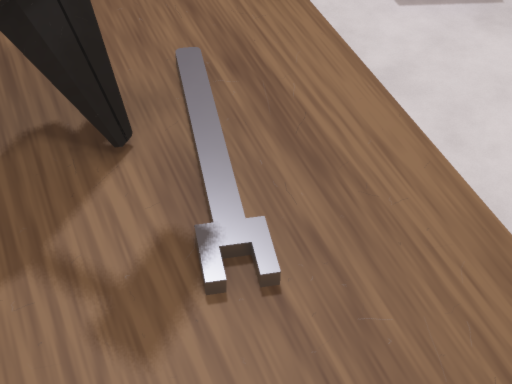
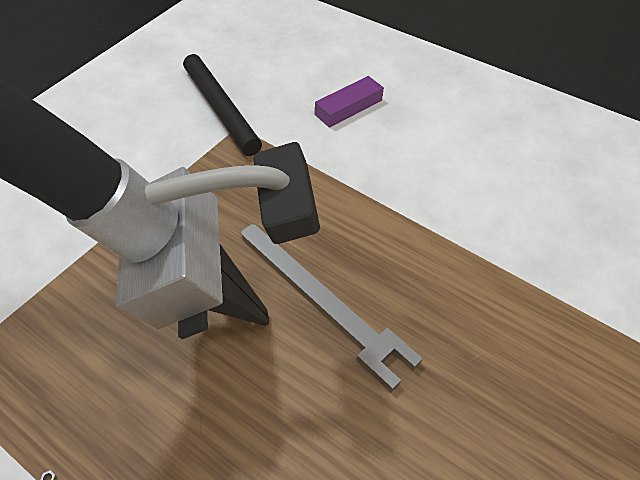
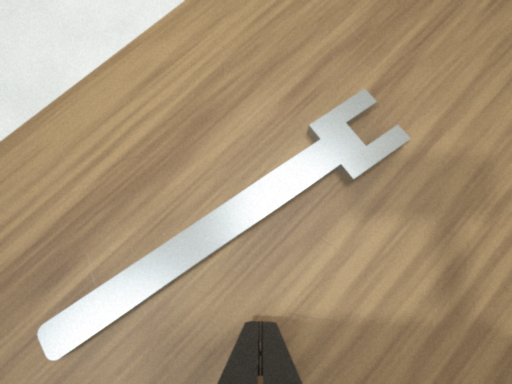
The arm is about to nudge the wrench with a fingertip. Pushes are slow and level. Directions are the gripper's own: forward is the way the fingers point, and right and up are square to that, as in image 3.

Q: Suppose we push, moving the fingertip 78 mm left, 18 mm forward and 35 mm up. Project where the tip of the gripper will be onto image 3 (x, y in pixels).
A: [118, 243]

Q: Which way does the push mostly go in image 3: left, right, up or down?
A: left

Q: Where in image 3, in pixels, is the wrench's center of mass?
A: [247, 210]

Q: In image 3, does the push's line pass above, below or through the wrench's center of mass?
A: Below it

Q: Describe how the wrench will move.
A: It slides, and turns clockwise by about 15° (seen from above).
